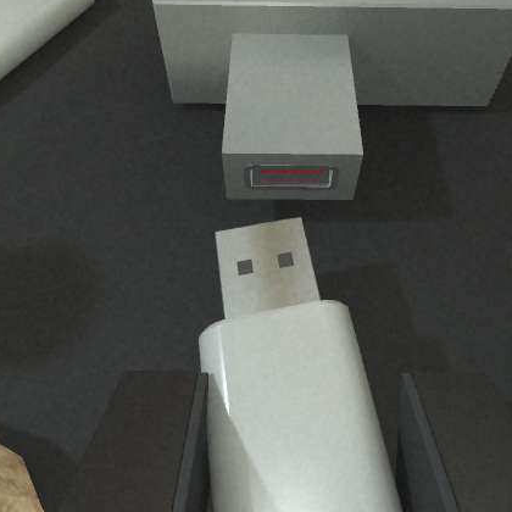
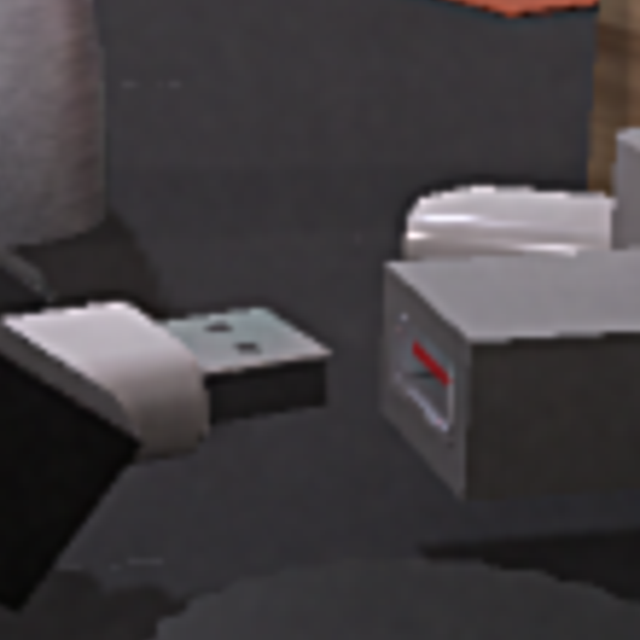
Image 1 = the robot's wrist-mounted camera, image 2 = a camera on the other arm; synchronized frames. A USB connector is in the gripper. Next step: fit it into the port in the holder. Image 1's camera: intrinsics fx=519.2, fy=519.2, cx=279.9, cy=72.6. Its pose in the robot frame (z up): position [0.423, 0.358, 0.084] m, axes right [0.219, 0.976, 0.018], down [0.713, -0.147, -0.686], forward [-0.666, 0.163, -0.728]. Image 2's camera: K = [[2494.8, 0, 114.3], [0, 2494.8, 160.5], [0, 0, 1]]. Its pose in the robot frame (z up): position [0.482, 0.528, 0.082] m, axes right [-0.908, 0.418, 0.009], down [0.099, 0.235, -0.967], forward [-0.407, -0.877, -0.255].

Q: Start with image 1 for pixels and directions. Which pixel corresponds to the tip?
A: (258, 230)

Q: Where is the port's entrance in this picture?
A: (291, 178)

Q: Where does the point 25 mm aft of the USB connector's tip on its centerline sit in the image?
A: (296, 446)

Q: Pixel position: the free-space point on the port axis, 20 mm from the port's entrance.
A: (293, 315)

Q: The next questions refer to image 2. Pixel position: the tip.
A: (297, 355)

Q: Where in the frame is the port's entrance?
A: (422, 377)

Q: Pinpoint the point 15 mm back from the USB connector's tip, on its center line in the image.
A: (124, 381)

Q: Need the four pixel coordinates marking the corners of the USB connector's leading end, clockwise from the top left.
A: (263, 306), (332, 351), (331, 405), (263, 358)

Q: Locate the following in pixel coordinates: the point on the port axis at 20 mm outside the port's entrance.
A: (176, 393)

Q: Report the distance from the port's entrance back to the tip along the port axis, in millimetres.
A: 9 mm

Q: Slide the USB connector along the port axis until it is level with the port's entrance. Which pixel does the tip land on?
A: (404, 348)

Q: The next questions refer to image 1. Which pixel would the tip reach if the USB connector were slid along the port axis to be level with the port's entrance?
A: (260, 174)

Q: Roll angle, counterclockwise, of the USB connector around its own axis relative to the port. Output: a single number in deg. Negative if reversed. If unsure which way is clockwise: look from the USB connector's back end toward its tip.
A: 0

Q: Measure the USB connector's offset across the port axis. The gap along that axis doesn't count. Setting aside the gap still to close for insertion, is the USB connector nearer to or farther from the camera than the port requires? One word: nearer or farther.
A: nearer

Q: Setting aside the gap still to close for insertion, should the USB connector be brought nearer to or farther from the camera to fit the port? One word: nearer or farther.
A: farther

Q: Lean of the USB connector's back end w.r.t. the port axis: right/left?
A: right

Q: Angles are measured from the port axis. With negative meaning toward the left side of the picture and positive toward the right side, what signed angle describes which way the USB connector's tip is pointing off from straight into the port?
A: -11°

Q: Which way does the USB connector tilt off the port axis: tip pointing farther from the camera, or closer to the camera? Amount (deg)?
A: closer, 1°

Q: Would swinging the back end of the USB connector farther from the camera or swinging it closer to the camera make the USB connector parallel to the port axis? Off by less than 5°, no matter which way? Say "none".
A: none
